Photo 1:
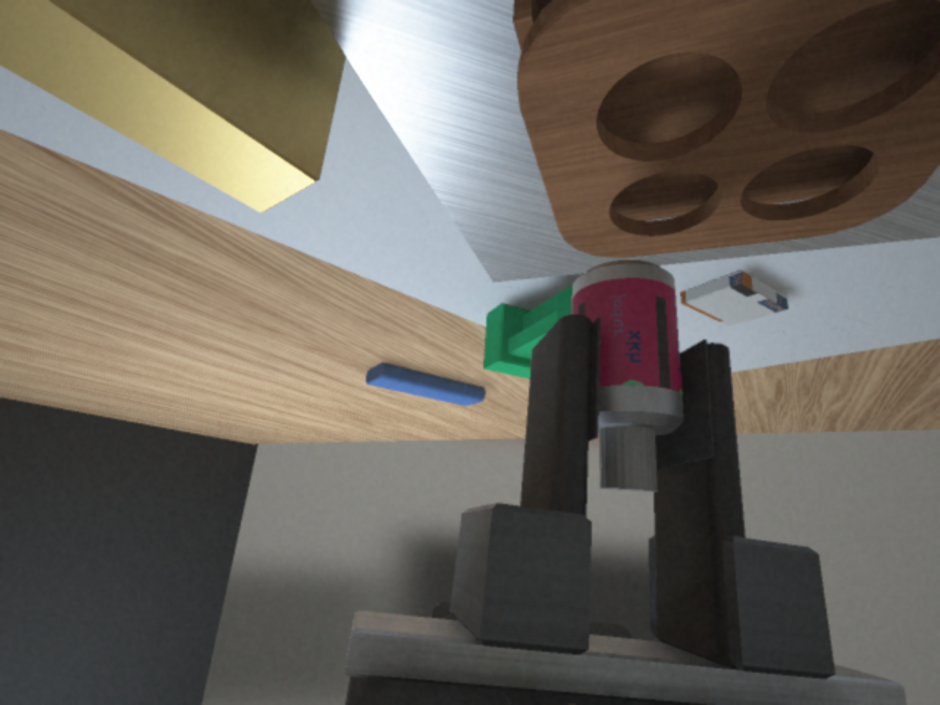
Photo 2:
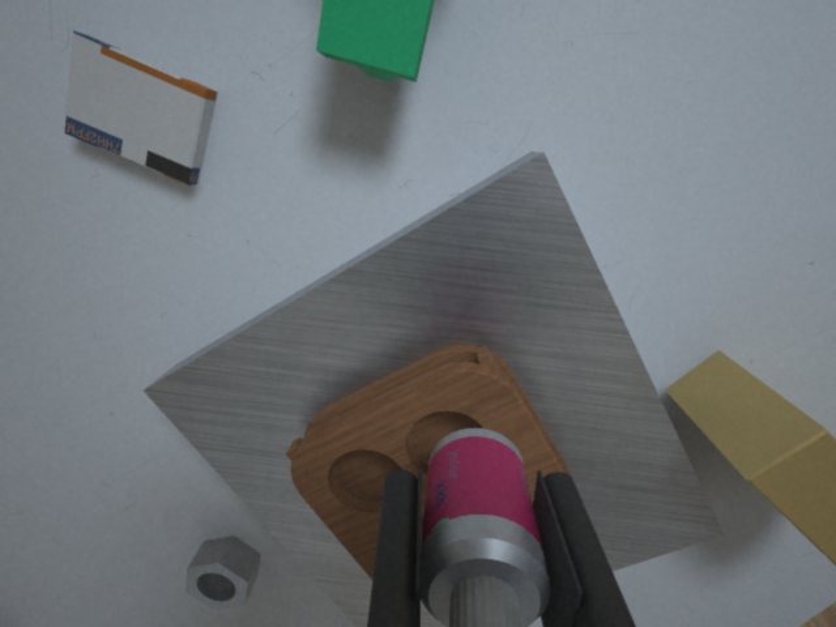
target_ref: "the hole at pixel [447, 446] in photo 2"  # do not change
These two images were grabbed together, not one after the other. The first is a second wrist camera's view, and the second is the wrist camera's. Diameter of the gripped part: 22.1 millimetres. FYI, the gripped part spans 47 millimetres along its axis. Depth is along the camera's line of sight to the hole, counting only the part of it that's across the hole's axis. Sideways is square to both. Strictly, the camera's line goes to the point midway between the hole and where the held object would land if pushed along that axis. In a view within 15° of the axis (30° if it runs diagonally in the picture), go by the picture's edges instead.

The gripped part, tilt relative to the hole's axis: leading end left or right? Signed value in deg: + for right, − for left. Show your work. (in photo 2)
Leading end at (475, 463)
30 mm back along its center line: (482, 575)
If it were straight, that would be at (485, 581)
The difference has a component of 2.7 px left
At about 5.82 px/mm, that's 2.7 / 5.82 = 0.5 mm
Its back end leans asin(0.5 / 30) = 1° that way, so its leading end points right
Answer: 1

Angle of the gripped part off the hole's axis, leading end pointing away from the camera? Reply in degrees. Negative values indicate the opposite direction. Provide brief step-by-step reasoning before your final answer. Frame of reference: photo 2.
Leading end at (475, 463)
30 mm back along its center line: (482, 575)
If it were straight, that would be at (485, 581)
The difference has a component of 5.1 px closer to the camera
At about 4.12 px/mm, that's 5.1 / 4.12 = 1.2 mm
Its back end leans asin(1.2 / 30) = 2° that way, so its leading end points farther from the camera
Answer: 2

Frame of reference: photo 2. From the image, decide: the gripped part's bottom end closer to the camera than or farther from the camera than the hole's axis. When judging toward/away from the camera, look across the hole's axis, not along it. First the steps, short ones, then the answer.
Photo 2: leading end at (475, 463), hole at (447, 446)
Photo 1: leading end at (621, 278), hole at (663, 206)
Let g be the gap along the axis, d the offset away from photo 2's camera, and s the offset to the right in photo 2
s ≈ 7.0 mm
In photo 2 it looks 3.5 mm out along the axis: 0.62 g + 0.78 d - 0.04 s = 3.5
In photo 1 it looks 14.1 mm out along the axis: 0.82 g - 0.5 d - 0.29 s = 14.1
Solving: g = 15.2 mm, d = -7.3 mm
Answer: closer
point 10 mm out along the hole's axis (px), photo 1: (665, 245)
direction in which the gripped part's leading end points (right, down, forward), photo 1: [0.06, -0.96, 0.29]
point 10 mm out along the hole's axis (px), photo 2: (447, 471)
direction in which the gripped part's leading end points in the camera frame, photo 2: [0.09, -0.32, 0.94]
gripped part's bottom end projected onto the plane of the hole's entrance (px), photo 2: (472, 424)
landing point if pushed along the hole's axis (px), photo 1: (620, 221)

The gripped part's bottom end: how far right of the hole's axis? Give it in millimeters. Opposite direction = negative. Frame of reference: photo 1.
-9.5

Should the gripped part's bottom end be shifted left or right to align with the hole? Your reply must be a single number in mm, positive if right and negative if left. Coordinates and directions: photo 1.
9.5
